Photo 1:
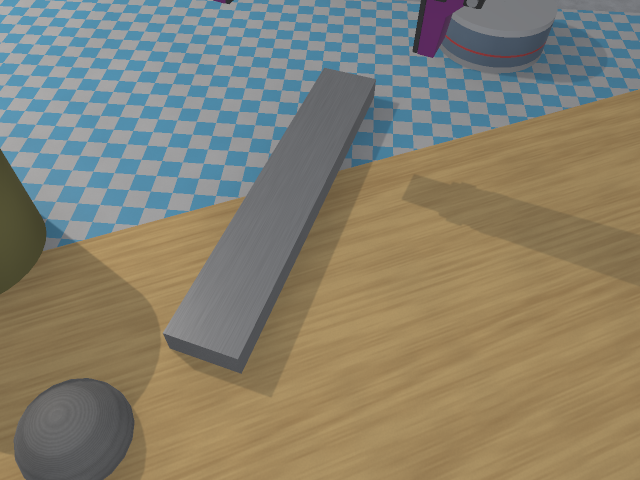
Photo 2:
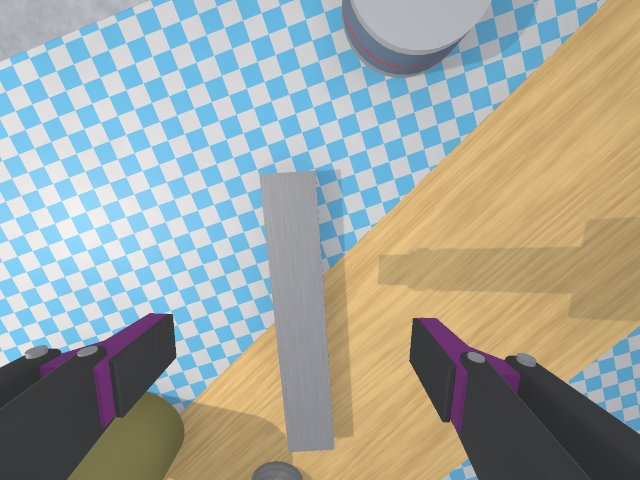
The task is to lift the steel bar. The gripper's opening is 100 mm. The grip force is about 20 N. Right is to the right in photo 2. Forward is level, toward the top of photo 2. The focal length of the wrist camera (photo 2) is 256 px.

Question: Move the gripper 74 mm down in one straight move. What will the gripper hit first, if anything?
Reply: Nothing

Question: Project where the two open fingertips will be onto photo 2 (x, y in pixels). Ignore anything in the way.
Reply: (233, 279) and (373, 281)

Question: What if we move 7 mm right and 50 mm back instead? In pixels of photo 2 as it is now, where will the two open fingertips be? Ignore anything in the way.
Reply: (201, 435) and (419, 438)

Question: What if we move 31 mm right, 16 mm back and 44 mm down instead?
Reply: (270, 320) and (434, 323)

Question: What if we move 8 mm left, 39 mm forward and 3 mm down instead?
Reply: (151, 242) and (394, 247)

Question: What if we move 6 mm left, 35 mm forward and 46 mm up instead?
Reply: (18, 303) and (462, 310)

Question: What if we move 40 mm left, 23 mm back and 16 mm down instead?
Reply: (117, 361) and (316, 364)

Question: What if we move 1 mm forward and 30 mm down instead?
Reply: (205, 304) and (391, 307)

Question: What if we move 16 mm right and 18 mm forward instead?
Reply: (209, 294) and (451, 298)
